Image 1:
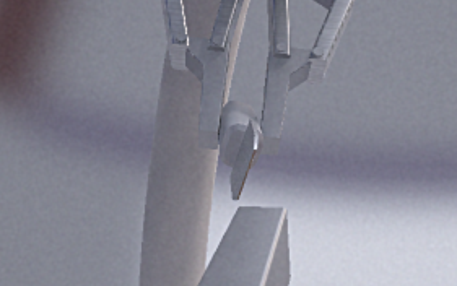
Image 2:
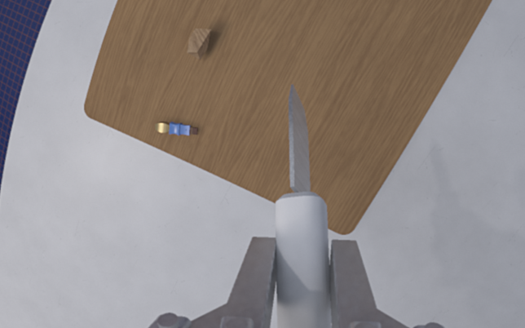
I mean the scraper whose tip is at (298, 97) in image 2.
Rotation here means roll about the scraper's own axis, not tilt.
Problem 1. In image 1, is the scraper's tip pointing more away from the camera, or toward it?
Toward

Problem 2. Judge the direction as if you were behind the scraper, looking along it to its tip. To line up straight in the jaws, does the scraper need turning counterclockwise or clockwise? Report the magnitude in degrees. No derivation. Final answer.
Clockwise, 13 degrees

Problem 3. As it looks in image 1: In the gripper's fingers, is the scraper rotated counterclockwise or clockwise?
Clockwise
